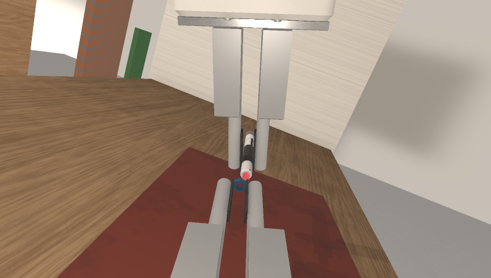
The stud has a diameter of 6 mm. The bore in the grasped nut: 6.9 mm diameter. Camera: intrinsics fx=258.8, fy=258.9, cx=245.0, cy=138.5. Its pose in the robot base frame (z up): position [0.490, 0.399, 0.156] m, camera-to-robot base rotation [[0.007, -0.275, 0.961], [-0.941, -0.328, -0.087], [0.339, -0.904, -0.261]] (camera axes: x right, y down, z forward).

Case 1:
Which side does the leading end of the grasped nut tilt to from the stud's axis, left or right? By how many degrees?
Hard to tell from this view: somewhere between 14.0° left and 18.0° right. I'd look again from closer, or from another side.
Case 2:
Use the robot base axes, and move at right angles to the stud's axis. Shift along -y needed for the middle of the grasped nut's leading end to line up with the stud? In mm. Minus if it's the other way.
+4.1
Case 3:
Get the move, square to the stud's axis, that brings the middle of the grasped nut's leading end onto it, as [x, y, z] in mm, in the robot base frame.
[-0.2, -4.1, 1.2]
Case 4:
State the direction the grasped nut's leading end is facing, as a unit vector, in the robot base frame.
[0.99, 0.03, 0.14]
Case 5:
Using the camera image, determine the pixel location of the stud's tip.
(245, 182)
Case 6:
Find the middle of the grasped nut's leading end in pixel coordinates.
(239, 183)
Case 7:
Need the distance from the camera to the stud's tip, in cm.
21.2 cm
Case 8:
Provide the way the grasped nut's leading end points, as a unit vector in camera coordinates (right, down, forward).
[0.03, -0.41, 0.91]
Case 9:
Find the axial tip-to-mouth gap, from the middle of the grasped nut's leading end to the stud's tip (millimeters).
1.5 mm
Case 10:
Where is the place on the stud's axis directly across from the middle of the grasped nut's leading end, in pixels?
(245, 183)
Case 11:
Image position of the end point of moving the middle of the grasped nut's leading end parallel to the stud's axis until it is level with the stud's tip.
(239, 182)
